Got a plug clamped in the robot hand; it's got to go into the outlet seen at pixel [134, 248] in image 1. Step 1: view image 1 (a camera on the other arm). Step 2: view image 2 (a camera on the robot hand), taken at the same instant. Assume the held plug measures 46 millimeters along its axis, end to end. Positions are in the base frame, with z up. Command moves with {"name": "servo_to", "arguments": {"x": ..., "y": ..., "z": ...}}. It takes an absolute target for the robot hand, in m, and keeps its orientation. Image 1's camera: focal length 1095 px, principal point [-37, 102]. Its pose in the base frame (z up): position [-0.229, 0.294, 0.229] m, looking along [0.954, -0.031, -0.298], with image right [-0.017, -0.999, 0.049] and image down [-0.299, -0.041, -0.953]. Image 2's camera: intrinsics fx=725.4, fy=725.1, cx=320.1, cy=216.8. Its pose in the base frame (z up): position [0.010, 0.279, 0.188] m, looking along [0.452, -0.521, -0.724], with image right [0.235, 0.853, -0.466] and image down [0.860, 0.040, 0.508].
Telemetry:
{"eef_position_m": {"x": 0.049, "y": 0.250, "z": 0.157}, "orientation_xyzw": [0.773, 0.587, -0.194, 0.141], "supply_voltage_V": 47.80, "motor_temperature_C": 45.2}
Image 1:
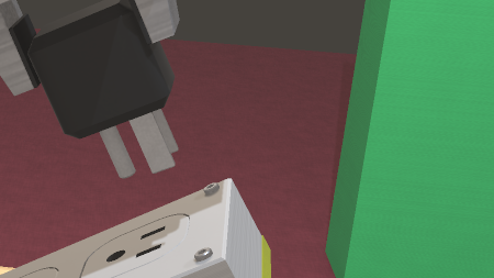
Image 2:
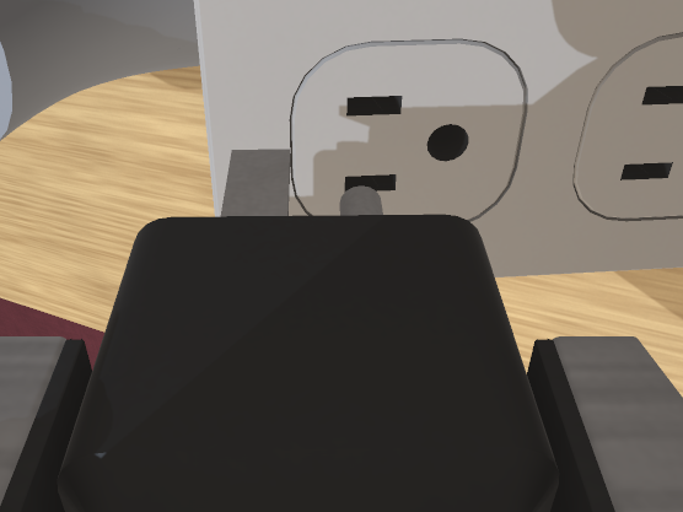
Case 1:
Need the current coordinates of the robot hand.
{"x": 0.049, "y": 0.250, "z": 0.157}
